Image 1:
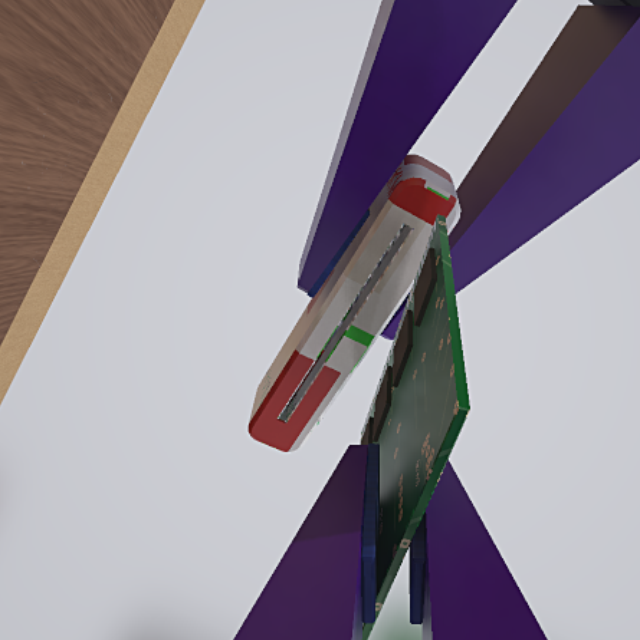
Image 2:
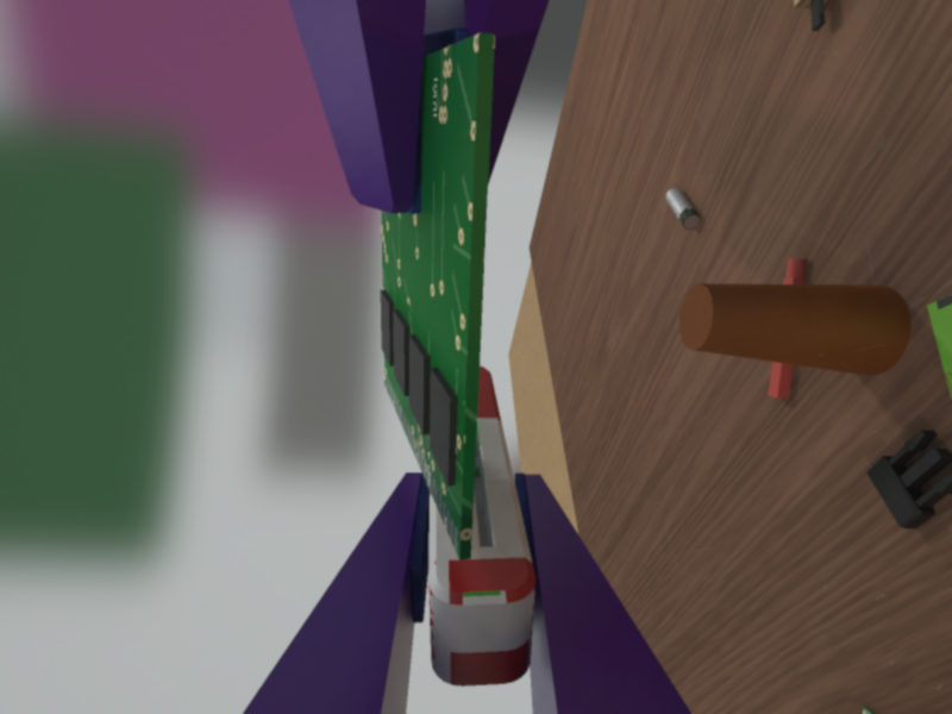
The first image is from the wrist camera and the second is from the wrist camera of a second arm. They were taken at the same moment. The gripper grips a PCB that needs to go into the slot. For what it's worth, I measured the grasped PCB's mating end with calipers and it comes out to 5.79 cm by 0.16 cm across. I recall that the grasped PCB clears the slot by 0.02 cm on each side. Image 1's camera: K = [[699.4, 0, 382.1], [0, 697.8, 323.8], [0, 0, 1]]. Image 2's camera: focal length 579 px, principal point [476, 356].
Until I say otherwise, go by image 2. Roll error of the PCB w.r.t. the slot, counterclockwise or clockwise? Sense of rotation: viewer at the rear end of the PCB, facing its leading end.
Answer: counterclockwise
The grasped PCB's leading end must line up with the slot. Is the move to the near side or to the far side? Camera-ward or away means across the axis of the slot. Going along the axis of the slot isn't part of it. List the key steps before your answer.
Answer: Image 2: leading end at [417, 451], slot at [474, 442]
Image 1: leading end at [399, 334], slot at [339, 331]
Let g be the gap along the axis, d the offset away from image 2's camera, and s the offset to the right in image 2
s ≈ -10.6 mm
In image 2 it looks -1.6 mm out along the axis: 0.86 g + 0.51 d + 0.03 s = -1.6
In image 1 it looks -0.5 mm out along the axis: 0.53 g + 0.77 d - 0.36 s = -0.5
Solving: g = 3.1 mm, d = -7.7 mm
Final answer: far side
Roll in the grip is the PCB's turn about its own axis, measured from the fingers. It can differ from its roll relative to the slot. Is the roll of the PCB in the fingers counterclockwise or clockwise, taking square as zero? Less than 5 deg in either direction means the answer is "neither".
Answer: clockwise
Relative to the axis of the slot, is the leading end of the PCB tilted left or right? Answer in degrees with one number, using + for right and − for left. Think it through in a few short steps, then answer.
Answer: Leading end at [417, 451]
30 mm back along its center line: [417, 286]
If it were straight, that would be at [411, 286]
The difference has a component of 6.4 px right
At about 6.37 px/mm, that's 6.4 / 6.37 = 1.0 mm
Its rear end leans asin(1.0 / 30) = 2° that way, so its leading end points left
Final answer: -2
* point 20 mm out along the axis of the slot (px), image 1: [335, 385]
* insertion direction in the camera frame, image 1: [-0.01, -0.52, 0.85]
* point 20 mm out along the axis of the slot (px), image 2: [475, 345]
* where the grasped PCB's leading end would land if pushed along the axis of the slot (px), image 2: [417, 466]
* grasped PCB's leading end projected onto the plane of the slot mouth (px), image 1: [398, 326]
